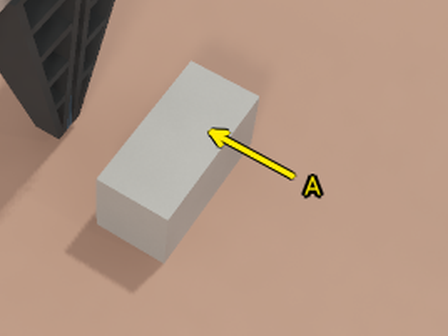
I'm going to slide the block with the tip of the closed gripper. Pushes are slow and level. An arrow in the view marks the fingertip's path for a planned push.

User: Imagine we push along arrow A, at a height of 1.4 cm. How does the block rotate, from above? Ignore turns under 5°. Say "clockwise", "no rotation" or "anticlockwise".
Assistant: anticlockwise
